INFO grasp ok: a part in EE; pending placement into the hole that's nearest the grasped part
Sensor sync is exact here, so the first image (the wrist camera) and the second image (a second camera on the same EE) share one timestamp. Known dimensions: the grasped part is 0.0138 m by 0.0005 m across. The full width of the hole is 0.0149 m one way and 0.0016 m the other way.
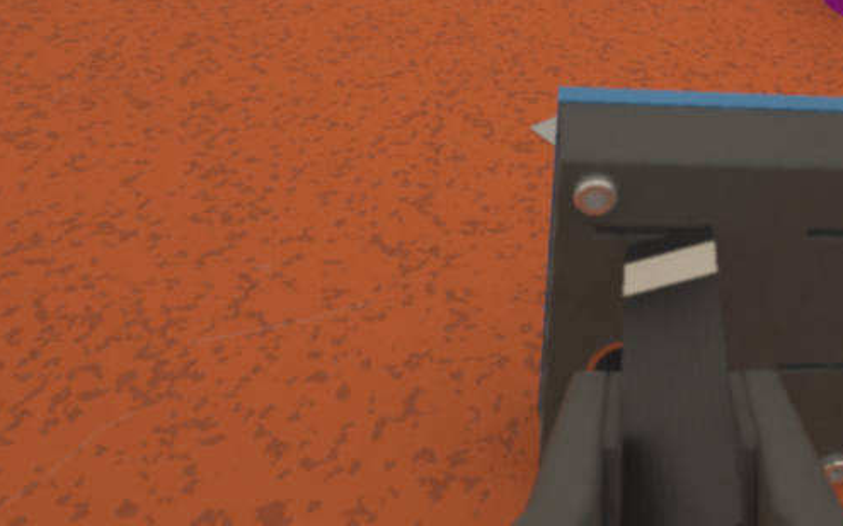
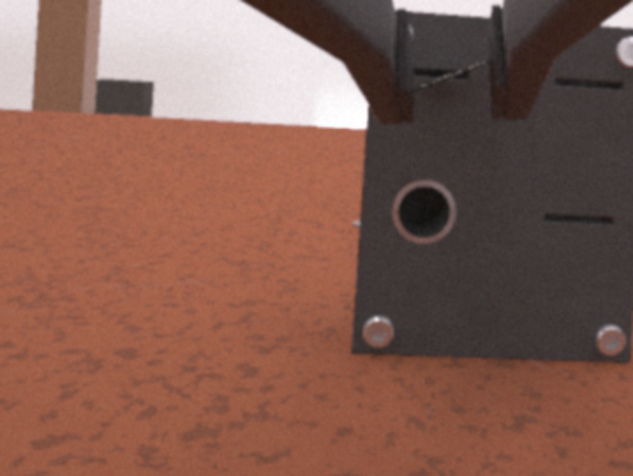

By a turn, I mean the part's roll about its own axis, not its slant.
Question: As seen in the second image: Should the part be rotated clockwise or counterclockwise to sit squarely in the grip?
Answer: clockwise
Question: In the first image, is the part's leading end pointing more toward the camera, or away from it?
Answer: away
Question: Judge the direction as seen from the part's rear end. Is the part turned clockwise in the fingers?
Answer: no
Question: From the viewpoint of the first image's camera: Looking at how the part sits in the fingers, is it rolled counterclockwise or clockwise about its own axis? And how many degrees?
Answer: counterclockwise, 19°
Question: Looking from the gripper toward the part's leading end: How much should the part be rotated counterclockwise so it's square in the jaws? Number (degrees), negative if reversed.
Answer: -19
